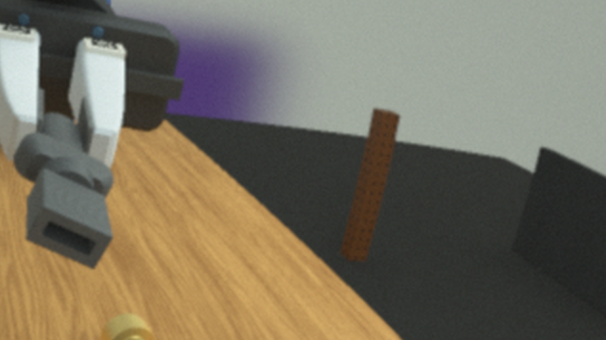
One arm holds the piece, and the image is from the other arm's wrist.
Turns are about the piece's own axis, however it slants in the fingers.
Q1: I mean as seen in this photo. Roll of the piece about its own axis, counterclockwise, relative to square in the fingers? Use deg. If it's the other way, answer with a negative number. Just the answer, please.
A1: -16
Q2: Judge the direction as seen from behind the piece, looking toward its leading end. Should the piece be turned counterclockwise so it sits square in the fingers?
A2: no
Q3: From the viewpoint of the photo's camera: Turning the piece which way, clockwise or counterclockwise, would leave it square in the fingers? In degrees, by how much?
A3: counterclockwise, 16 degrees
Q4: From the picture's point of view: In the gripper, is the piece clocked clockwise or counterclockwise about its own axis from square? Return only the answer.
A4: clockwise
